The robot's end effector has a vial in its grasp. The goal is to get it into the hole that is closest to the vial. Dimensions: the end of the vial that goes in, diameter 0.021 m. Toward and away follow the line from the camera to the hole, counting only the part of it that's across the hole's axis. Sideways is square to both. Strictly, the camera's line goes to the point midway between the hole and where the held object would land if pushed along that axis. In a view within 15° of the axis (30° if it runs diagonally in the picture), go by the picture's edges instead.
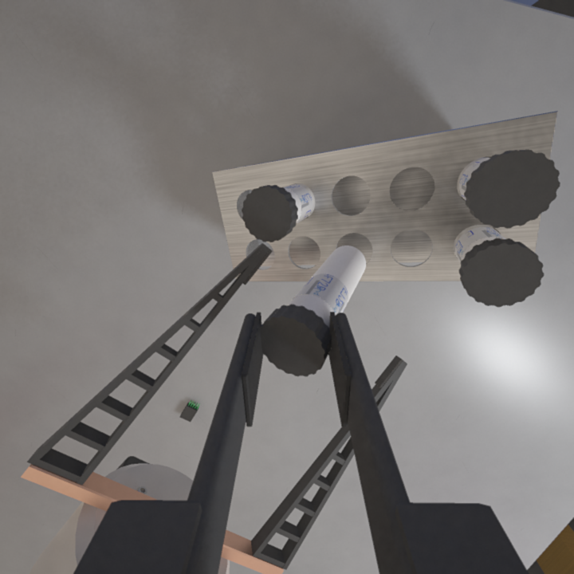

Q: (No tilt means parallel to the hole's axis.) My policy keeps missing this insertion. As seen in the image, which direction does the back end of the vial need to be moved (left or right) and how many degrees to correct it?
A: Right, 1.9 degrees
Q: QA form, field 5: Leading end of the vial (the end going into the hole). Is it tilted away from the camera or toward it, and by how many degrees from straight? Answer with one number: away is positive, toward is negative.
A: -5.7°
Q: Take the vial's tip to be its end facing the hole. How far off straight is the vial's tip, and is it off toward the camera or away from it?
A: 5.7°, toward the camera
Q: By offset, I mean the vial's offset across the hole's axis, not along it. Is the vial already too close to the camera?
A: No
